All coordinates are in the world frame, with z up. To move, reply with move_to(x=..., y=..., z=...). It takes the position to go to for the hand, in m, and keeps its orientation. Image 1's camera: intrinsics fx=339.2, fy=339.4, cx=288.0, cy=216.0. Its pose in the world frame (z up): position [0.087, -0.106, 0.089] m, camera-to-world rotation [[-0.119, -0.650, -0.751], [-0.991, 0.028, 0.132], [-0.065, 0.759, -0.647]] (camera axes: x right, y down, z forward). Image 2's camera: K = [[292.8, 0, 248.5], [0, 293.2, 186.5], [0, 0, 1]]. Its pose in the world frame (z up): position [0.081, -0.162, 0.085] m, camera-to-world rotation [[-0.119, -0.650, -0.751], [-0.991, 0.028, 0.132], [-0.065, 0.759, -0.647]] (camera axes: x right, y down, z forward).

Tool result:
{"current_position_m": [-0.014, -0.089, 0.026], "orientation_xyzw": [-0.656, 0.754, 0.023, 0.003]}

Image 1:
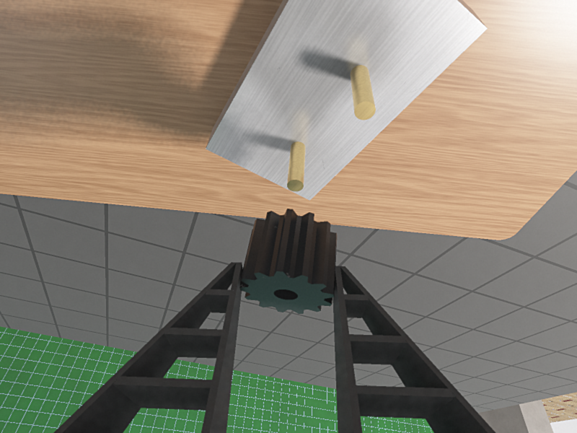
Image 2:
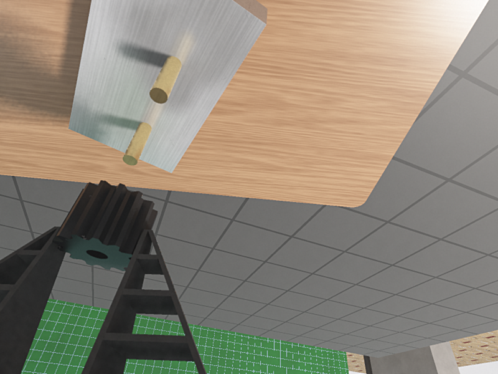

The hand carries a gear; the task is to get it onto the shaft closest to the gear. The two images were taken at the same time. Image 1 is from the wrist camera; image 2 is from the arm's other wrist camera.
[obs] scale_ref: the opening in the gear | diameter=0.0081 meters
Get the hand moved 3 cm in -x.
move_to(x=-0.044, y=-0.089, z=0.026)
